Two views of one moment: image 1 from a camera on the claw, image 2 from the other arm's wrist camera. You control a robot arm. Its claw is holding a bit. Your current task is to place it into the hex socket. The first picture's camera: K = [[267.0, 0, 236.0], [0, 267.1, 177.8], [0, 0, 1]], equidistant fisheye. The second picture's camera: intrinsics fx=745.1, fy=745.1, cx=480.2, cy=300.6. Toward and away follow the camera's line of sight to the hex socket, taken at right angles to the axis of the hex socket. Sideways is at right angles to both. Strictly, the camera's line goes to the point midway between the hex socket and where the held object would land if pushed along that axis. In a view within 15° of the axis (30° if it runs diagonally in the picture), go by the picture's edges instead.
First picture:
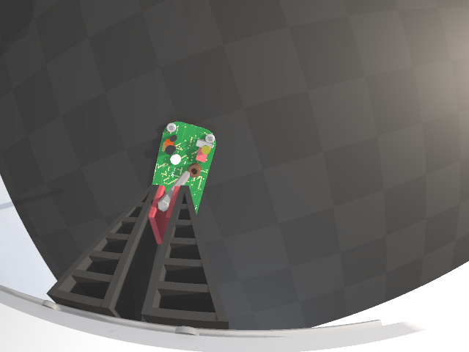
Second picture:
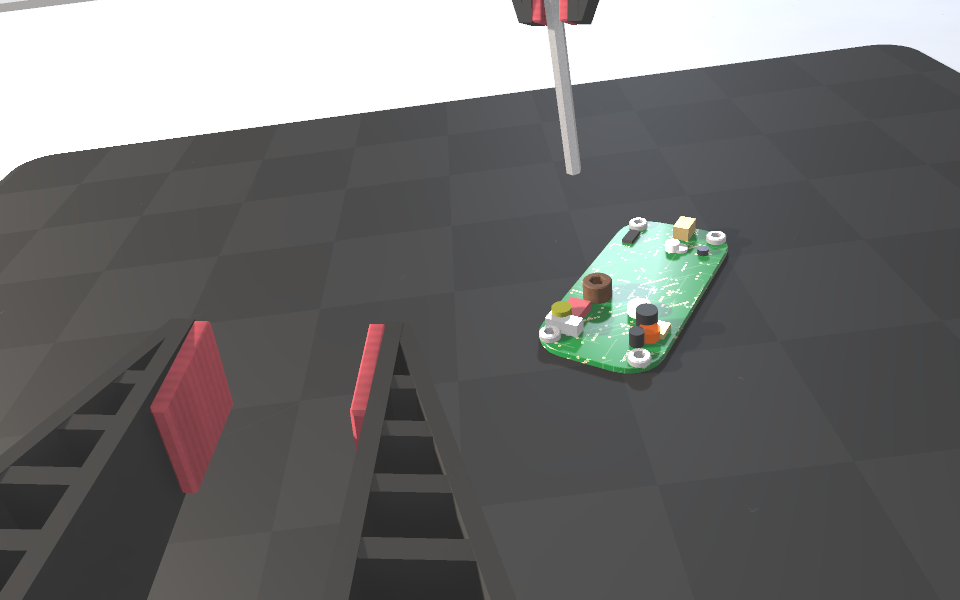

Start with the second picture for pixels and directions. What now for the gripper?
Swing the bit's rear end 3 deg right and 6 deg farther from the camera, pivoting on its leading end. Twist it 16 deg clockwise, as seen from its rear end. Shift the bit 5.5 mm right and 11.5 mm farther from the camera. Then push it straight in.

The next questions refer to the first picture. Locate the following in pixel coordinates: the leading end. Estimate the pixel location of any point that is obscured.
[186, 174]

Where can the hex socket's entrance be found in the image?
[193, 171]

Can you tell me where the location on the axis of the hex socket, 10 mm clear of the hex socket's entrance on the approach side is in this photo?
[191, 175]

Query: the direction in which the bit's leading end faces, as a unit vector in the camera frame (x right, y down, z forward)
[-0.03, -0.21, 0.98]

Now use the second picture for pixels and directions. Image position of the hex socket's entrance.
[597, 279]

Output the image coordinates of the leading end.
[573, 171]

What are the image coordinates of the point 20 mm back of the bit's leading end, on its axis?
[565, 106]

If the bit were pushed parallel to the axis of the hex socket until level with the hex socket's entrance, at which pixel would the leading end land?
[580, 301]

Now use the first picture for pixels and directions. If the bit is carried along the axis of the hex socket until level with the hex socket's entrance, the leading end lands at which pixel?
[198, 154]
